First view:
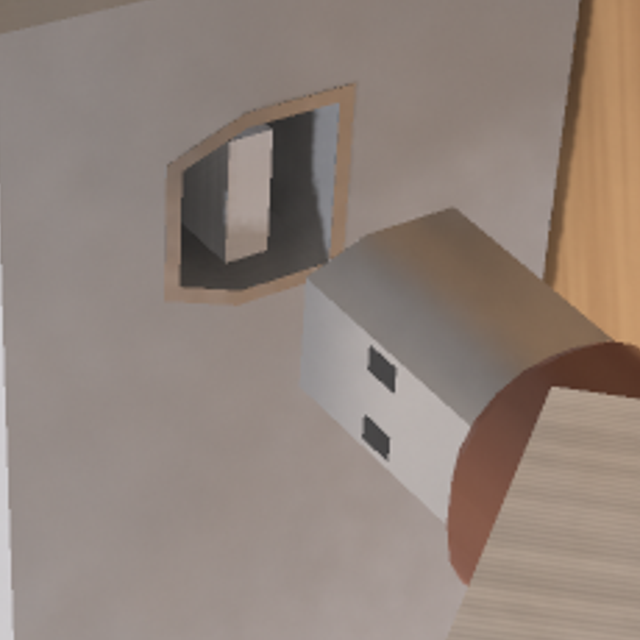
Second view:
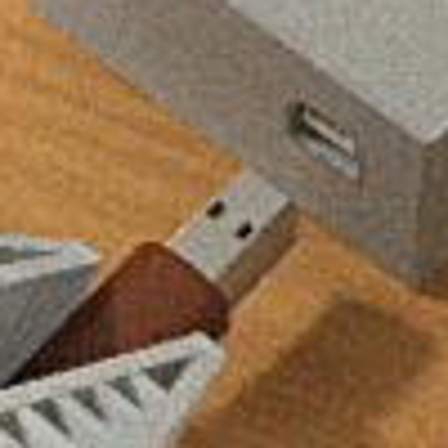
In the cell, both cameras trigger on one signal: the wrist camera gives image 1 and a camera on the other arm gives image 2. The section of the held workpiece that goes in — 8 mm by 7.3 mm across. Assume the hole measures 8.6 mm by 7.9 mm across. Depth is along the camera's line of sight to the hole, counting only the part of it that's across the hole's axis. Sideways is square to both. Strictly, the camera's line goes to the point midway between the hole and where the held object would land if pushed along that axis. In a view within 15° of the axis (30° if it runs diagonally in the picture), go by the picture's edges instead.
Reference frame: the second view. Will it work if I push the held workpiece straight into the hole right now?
Yes. It's lined up and straight, so push it straight in.
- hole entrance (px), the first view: (258, 206)
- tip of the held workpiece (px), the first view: (372, 304)
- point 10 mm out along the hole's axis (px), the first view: (391, 324)
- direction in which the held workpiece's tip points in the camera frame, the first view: [-0.67, -0.55, 0.50]
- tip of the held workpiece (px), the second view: (268, 198)
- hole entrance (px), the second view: (324, 138)
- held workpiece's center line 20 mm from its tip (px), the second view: (132, 341)
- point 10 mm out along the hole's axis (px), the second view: (257, 208)
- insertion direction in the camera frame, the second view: [0.65, -0.68, 0.32]
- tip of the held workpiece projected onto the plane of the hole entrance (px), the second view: (324, 139)
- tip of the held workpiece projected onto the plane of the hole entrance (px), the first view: (260, 205)
